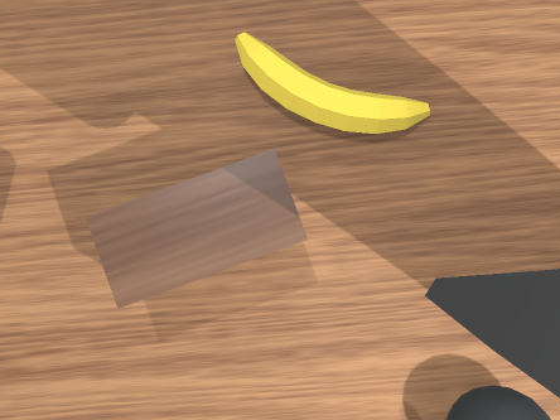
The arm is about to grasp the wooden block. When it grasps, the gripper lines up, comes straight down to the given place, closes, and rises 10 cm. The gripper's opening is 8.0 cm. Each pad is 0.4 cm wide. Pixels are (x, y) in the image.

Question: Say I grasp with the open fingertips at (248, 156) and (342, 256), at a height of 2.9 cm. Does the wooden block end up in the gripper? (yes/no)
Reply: no
